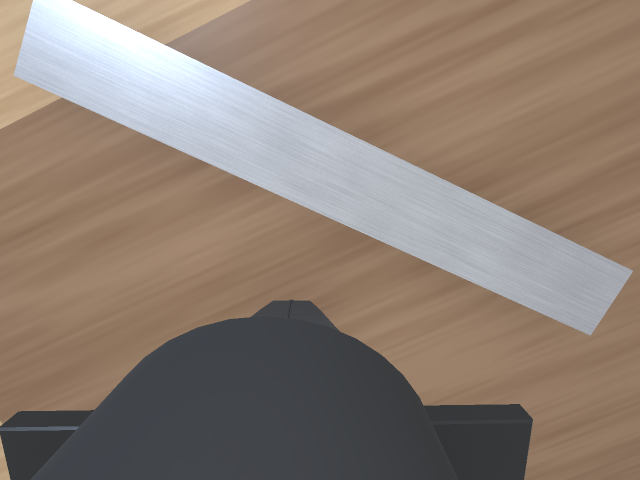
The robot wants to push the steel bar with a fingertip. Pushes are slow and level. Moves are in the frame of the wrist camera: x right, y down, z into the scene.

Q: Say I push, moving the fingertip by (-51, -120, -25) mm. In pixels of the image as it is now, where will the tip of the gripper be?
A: (148, 6)

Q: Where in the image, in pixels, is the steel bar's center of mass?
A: (344, 180)

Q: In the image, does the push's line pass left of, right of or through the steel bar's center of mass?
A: Left of it

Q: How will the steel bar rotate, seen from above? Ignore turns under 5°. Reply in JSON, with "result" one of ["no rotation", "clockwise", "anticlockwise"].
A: {"result": "clockwise"}

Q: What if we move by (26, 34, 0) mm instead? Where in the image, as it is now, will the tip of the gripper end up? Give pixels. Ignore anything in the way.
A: (351, 392)

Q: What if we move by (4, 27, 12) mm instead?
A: (302, 367)
